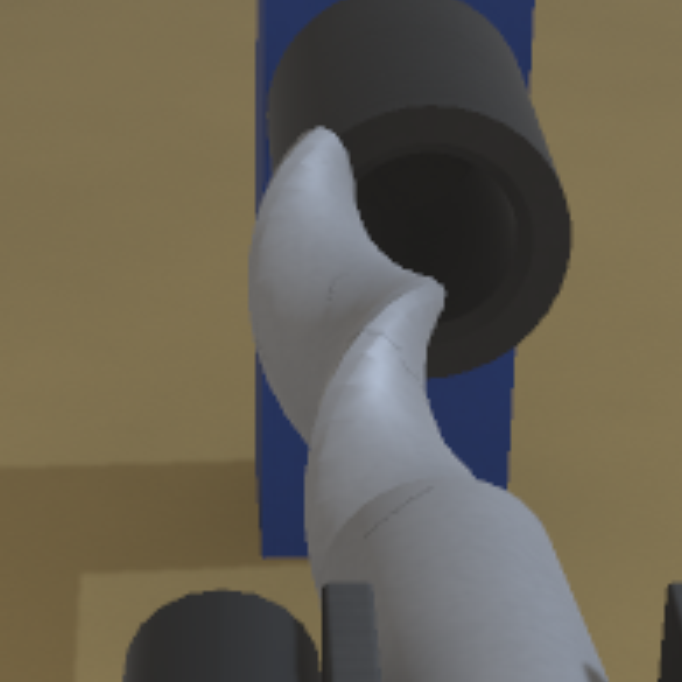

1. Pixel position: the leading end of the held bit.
[315, 212]
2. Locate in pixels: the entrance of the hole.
[425, 246]
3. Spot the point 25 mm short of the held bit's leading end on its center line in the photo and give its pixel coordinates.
[362, 357]
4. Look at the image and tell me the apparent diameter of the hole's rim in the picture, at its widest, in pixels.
186
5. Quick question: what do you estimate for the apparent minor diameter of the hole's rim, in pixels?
171
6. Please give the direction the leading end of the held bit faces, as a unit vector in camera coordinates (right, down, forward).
[-0.10, -0.49, 0.86]
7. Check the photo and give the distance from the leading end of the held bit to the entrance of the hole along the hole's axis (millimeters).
0.4
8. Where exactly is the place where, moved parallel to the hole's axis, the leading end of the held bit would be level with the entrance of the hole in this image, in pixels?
[314, 211]
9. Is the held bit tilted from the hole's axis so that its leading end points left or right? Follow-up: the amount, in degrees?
4.0° left
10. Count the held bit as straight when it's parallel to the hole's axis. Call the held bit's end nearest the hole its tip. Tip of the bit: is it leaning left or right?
Left.
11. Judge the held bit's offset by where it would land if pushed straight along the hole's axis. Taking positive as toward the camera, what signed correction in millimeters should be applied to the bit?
-4.2 mm
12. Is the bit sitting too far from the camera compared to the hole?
No
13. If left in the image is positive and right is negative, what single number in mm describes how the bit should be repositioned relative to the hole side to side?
-7.3 mm
